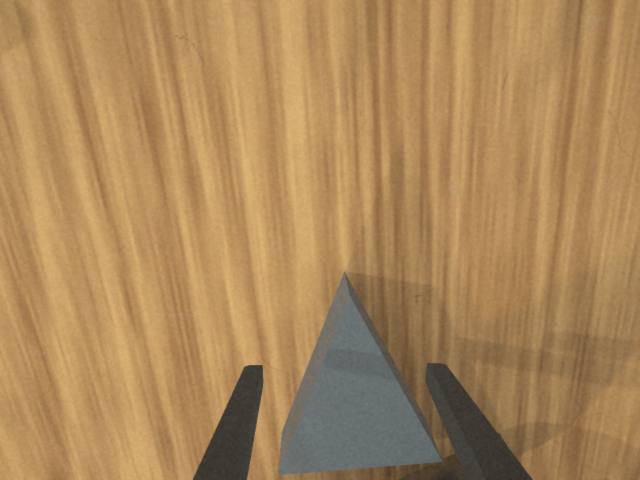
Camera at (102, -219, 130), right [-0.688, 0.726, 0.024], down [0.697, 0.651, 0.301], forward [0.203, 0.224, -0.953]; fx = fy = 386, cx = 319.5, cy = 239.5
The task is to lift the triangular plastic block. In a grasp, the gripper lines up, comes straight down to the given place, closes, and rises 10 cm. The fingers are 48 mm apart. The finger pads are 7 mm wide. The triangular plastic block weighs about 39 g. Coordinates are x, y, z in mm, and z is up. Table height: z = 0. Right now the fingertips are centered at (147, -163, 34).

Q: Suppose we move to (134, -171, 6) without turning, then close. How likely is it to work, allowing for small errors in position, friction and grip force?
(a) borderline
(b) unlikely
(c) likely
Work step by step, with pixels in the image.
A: Open fingertips: (280, 285) and (416, 284)
Their height above the table: 6 mm
Way in: clear.
The fingers overlap it by 15 mm from their tips.
Width at the pads: 5 mm
Once gripped, the pads press on it about 25° from head-on.
Weight: about 39 g
Center of mass: (353, 396), 43 mm horizontally from the middle of where it's gripped
The pads can hold that.
Answer: c
